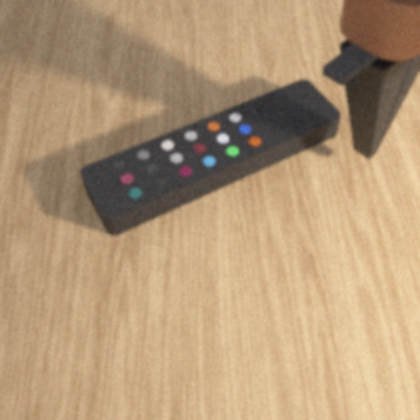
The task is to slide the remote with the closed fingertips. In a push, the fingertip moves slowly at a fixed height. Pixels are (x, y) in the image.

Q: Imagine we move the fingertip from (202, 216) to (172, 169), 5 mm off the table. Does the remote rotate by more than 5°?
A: Yes.

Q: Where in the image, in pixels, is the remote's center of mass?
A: (217, 150)

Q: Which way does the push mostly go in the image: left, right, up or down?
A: up
